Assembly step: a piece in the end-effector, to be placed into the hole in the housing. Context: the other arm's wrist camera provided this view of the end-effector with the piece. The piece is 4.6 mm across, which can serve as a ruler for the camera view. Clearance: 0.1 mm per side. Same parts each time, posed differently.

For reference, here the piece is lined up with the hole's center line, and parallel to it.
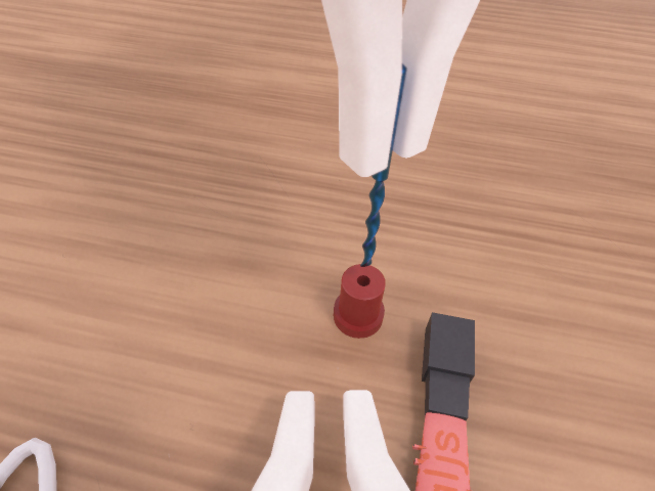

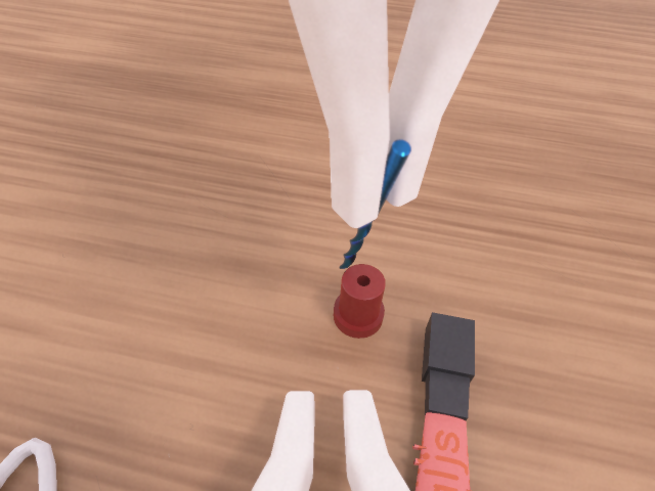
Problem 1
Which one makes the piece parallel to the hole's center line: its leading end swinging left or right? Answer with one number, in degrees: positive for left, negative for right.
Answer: -9

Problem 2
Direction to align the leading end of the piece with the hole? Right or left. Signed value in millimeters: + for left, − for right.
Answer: -7.5

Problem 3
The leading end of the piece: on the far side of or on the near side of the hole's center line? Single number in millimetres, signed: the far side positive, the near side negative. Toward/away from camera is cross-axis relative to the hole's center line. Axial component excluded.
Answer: 5.2

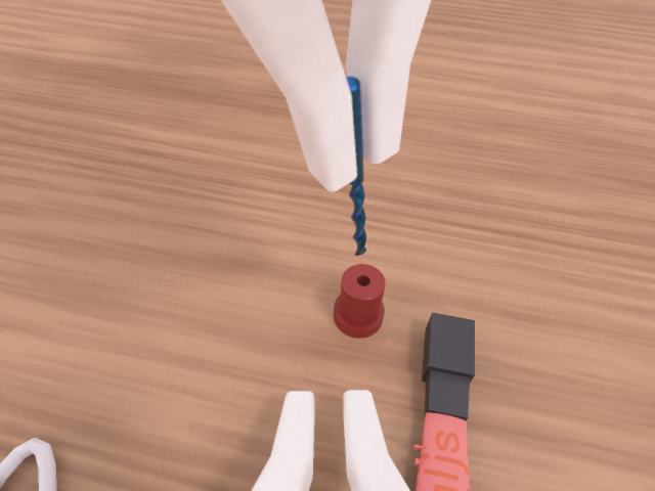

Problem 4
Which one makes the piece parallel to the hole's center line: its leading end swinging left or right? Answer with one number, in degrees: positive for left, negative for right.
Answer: 6

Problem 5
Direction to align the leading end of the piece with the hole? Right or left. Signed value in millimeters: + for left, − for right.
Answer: -2.5

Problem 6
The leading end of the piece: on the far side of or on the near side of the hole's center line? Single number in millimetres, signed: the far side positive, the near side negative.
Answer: 3.1

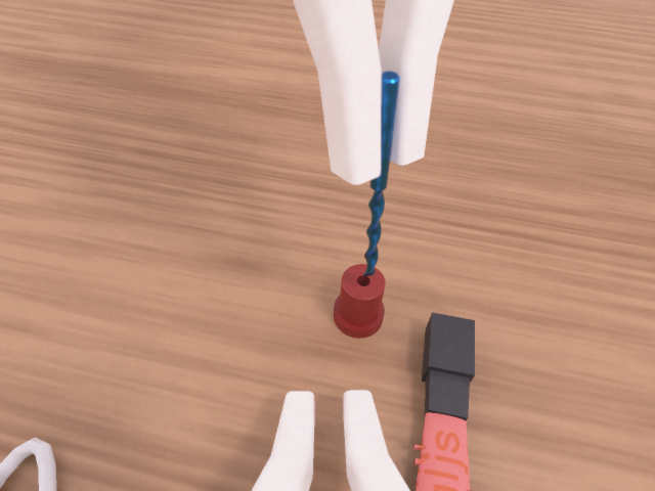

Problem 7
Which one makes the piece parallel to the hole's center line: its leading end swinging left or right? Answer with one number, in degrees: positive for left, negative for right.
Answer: 2

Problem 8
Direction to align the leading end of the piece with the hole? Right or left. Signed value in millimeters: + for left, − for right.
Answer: 1.6

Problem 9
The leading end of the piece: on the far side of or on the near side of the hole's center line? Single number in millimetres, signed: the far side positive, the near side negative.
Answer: -3.9

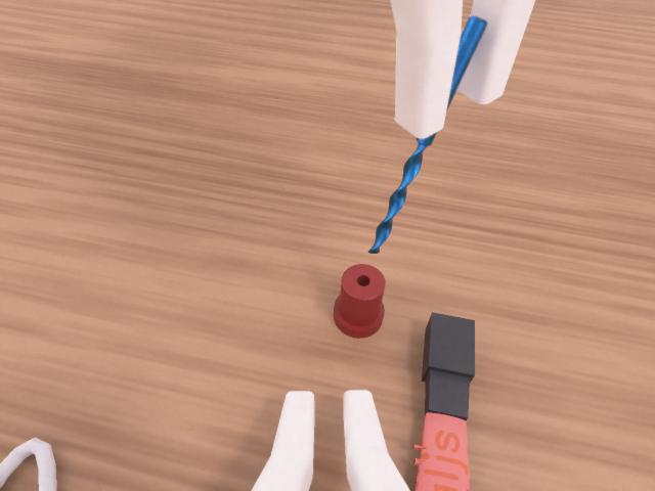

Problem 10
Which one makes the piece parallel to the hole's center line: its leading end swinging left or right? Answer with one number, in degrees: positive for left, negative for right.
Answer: -12

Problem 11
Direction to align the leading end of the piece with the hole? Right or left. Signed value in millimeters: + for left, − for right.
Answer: 1.8

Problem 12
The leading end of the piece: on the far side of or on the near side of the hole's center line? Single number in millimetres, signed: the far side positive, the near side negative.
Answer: -1.8

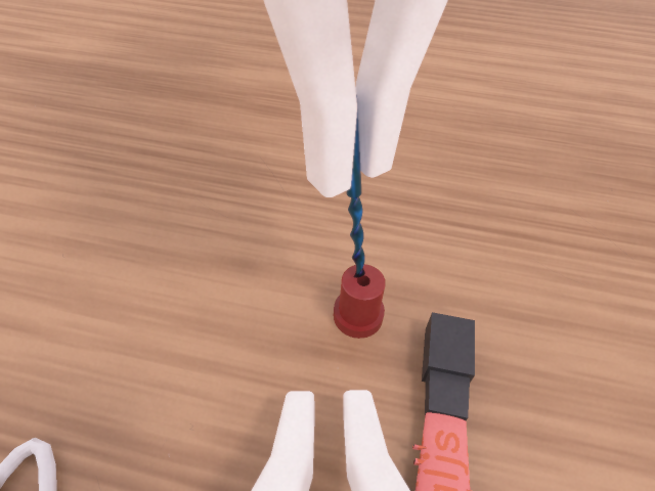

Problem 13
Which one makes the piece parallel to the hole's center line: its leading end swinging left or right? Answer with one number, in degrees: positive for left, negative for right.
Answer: 7

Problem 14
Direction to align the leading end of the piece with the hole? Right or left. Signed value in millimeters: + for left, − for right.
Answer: -1.8

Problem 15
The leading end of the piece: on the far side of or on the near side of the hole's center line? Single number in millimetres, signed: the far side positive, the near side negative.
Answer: 2.0

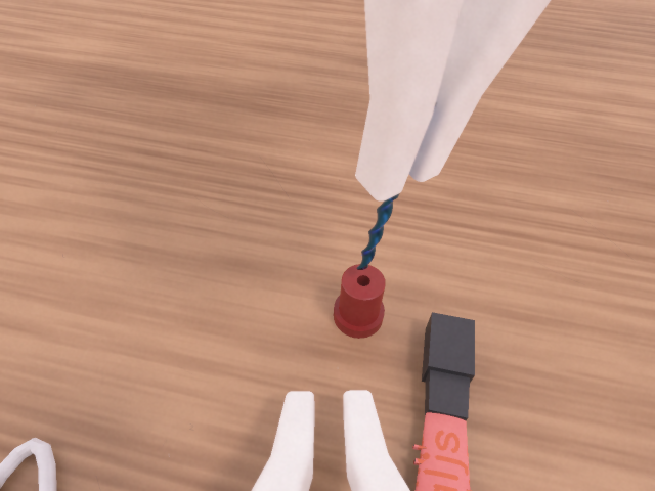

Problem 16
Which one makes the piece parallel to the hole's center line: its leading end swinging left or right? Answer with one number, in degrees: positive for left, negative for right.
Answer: -7

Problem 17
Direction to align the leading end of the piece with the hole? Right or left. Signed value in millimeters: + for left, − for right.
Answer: -1.1

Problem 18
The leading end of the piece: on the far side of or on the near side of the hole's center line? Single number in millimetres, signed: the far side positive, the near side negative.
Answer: 0.9

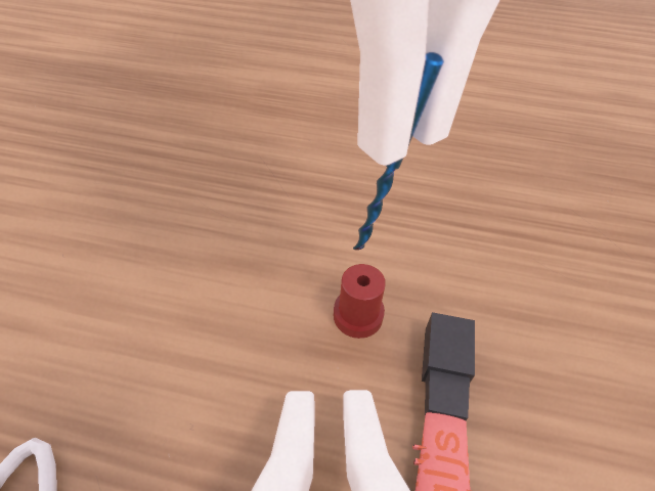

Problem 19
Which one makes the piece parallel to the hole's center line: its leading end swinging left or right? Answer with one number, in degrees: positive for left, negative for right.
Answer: -9

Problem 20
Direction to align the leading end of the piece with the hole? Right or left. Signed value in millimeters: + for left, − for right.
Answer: -3.3

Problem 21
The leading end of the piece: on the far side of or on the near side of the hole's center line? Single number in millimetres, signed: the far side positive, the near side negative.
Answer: 3.7
